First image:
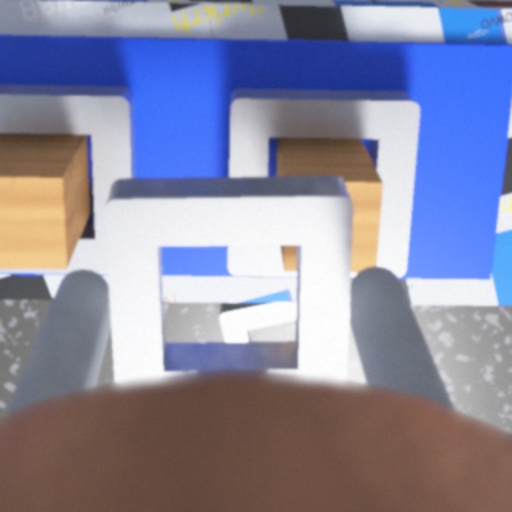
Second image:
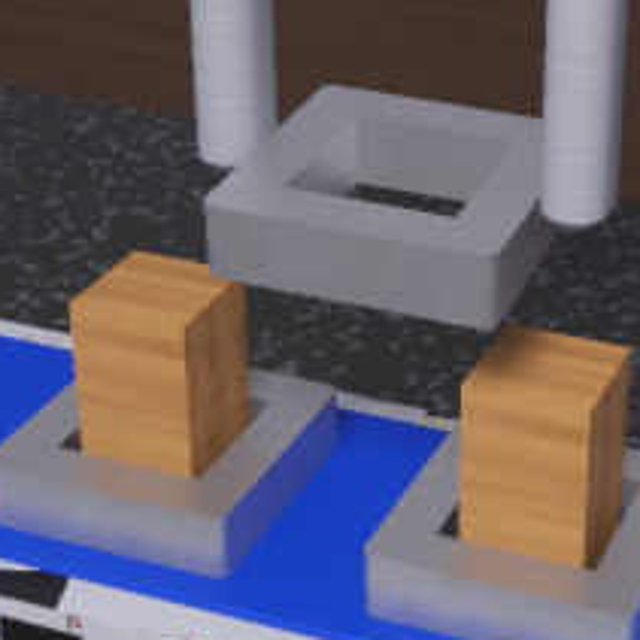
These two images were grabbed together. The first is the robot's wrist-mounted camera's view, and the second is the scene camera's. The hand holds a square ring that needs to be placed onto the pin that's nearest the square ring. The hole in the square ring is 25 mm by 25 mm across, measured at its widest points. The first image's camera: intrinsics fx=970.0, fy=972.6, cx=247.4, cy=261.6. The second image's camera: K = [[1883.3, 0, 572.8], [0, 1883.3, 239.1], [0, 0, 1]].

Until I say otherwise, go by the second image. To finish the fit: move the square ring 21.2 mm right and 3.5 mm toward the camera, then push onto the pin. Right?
Not yet. Tilt the square ring's back end 3° away from the camera, pivoting on its leading end. Then make that move, and guide it straight on.
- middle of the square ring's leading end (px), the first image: (229, 282)
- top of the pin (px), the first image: (332, 228)
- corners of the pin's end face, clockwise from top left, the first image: (286, 181), (383, 182), (376, 273), (283, 271)
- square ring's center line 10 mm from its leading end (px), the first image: (230, 307)
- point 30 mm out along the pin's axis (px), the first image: (349, 285)
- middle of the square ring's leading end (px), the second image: (403, 233)
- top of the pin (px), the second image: (547, 366)
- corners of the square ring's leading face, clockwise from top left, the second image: (327, 150), (586, 195), (494, 333), (203, 276)
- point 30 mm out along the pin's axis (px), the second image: (554, 180)
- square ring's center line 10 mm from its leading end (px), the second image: (403, 171)
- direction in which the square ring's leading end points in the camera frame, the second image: [-0.04, 0.88, 0.48]
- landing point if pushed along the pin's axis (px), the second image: (403, 352)
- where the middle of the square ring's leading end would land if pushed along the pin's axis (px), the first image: (229, 245)
